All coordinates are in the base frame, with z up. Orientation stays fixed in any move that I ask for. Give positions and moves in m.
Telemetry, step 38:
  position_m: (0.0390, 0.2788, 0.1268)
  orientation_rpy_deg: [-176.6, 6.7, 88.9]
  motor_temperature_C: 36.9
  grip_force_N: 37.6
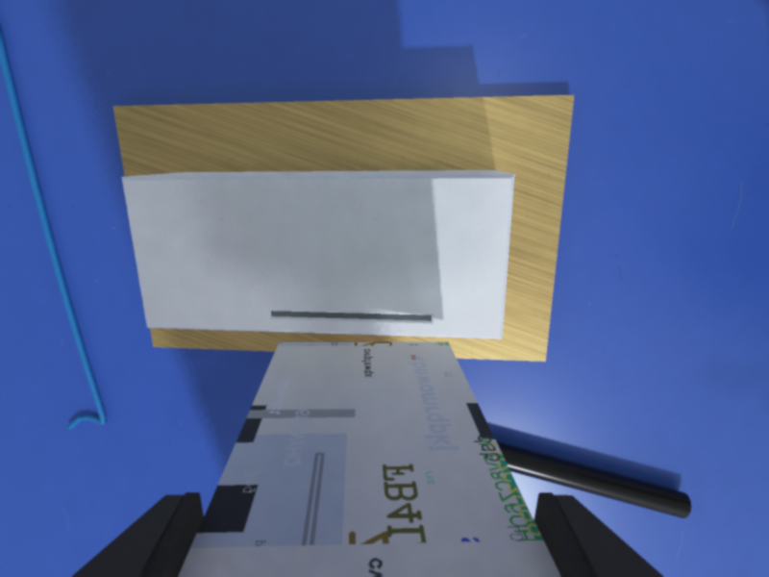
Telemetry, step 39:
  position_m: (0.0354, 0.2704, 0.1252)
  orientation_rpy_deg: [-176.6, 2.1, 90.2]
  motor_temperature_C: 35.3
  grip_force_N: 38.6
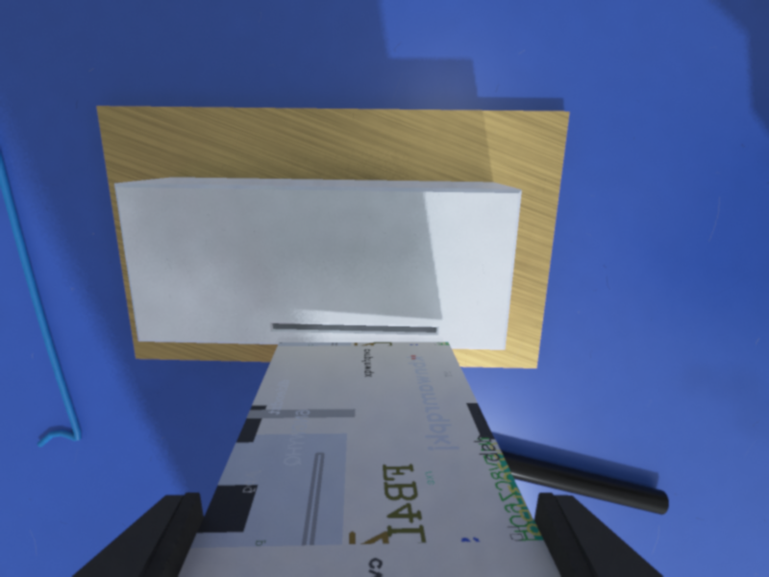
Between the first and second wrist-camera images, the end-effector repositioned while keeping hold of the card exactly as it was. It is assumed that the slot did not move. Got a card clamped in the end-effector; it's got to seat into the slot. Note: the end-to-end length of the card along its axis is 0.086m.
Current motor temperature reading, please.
35.3 C
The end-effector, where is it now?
(0.0354, 0.2704, 0.1252)
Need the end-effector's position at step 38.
(0.0390, 0.2788, 0.1268)
